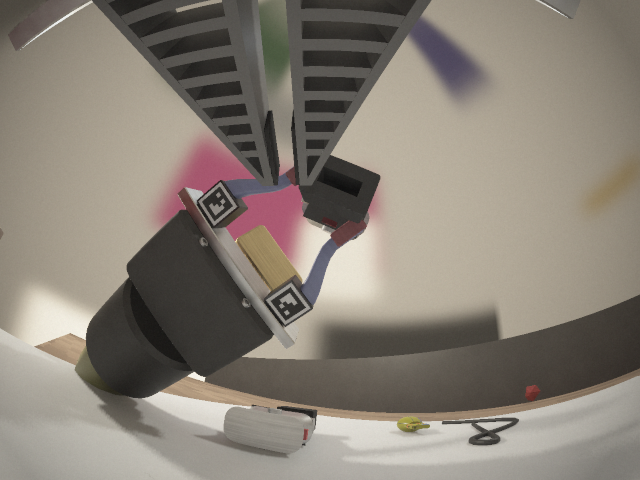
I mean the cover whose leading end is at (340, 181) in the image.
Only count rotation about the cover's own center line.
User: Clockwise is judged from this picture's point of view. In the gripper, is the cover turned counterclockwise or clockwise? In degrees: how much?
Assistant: Counterclockwise, 31 degrees

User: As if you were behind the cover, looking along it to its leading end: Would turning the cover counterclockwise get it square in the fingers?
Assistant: Yes

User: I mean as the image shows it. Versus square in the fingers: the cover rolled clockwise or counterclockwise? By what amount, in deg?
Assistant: Counterclockwise, 31 degrees
